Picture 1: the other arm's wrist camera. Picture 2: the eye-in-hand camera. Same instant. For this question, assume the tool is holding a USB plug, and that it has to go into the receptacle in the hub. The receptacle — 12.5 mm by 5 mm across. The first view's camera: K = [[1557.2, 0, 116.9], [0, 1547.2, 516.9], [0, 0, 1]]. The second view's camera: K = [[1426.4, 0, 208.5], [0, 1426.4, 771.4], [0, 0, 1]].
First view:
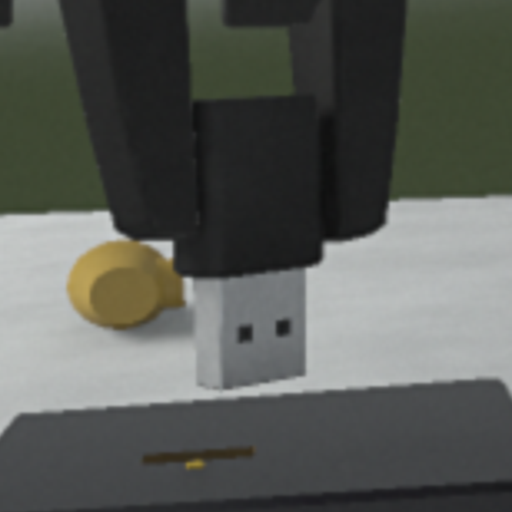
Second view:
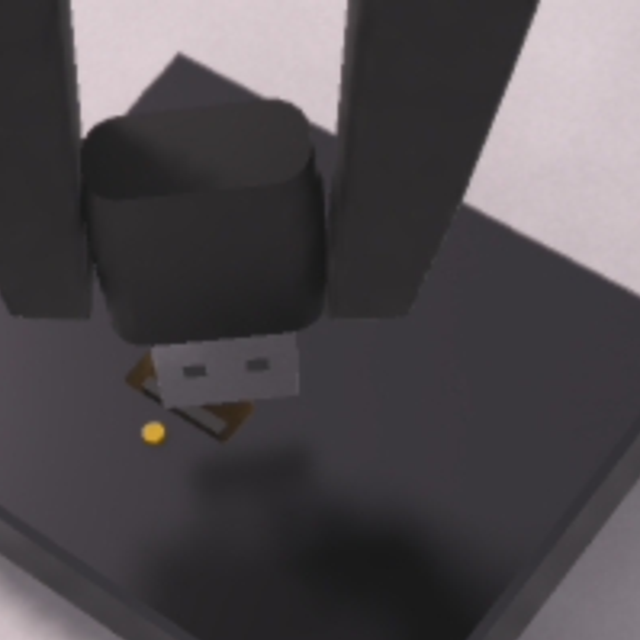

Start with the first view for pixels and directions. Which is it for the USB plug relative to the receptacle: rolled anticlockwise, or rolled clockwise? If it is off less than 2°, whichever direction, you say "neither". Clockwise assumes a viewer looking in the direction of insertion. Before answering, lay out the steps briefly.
Across its bottom, its midline runs from (207, 388) to (294, 373)
Matched to the receptacle, that would run from (196, 381) to (308, 379)
So it's rolled about 41° anticlockwise
Answer: Anticlockwise
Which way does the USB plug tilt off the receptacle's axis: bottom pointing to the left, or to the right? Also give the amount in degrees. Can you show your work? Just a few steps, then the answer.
Bottom at (252, 380)
20 mm back along its center line: (248, 193)
If it were straight, that would be at (237, 194)
The difference has a component of 11.0 px to the right
At about 9.61 px/mm, that's 11.0 / 9.61 = 1.1 mm
Its back end leans asin(1.1 / 20) = 3° that way, so its bottom points to the left
Answer: Left, 3°
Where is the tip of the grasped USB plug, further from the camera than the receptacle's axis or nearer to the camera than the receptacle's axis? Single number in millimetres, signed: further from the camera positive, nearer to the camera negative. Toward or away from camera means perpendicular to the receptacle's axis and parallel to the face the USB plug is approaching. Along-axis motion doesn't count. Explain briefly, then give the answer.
The first view: bottom at (252, 380), receptacle at (198, 455)
The second view: bottom at (230, 380), receptacle at (188, 392)
Let g be the gap along the axis, d the offset away from the first view's camera, and s the offset to the right in the first view
s ≈ 6.5 mm
In the first view it looks 7.6 mm out along the axis: 0.97 g + 0.23 d = 7.6
In the second view it looks 3.8 mm across the axis (right is positive): 0.75 d + 0.67 s = 3.8
Solving: g = 8.0 mm, d = -0.7 mm
Answer: -0.7
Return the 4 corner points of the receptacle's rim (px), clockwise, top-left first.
(144, 454), (255, 446), (254, 457), (139, 465)
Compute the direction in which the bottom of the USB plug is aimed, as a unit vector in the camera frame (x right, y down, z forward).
[0.04, 0.96, 0.27]
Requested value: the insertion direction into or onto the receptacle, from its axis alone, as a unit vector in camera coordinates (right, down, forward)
[0.10, 0.96, 0.27]
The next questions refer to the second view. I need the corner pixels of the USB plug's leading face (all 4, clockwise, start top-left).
(161, 364), (296, 351), (299, 396), (163, 409)
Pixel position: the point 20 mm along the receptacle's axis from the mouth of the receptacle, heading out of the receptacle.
(150, 257)
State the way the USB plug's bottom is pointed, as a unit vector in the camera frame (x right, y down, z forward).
[0.09, 0.27, 0.96]
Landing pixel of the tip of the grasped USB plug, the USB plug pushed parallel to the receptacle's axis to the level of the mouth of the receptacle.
(240, 428)
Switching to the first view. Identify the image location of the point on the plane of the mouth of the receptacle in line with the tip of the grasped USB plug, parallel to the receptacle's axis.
(257, 451)
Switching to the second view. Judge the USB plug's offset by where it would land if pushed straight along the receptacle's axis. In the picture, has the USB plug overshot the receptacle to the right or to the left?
It has overshot to the right.
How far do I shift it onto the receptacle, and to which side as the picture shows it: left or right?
4.0 mm to the left
